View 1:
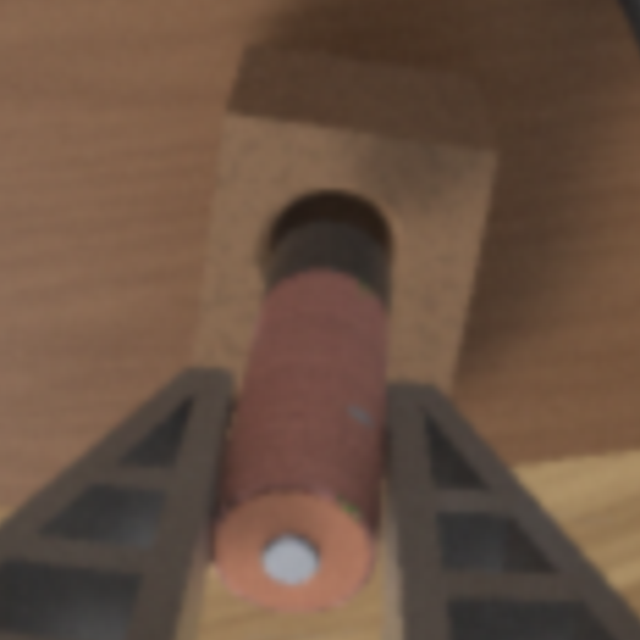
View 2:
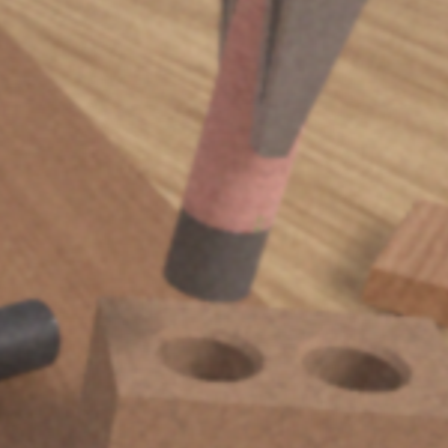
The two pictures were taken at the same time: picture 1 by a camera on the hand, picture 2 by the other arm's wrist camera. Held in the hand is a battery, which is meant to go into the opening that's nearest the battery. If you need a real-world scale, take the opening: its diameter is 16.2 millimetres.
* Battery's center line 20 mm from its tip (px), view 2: (241, 163)
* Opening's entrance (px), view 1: (331, 253)
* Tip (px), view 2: (205, 282)
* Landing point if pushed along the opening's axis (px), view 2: (190, 353)

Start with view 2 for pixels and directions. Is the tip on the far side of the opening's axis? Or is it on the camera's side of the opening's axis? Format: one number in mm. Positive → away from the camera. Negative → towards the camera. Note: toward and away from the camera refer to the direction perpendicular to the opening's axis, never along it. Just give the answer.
-1.0

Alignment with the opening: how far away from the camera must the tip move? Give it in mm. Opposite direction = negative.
1.0

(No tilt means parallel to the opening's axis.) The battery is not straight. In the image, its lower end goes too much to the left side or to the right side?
left

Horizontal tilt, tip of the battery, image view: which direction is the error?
Left
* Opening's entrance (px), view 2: (206, 353)
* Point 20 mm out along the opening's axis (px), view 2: (232, 240)
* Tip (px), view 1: (329, 275)

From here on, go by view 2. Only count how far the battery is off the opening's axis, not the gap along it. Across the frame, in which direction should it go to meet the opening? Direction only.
right

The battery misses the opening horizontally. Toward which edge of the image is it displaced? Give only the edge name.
left
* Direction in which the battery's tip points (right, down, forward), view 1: [0.12, -0.31, 0.94]
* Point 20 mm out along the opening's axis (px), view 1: (327, 325)
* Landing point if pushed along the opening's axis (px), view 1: (332, 232)

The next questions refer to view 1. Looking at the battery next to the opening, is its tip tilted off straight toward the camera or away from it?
Its tip is tilted off toward the camera.

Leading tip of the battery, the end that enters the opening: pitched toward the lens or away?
Toward the lens
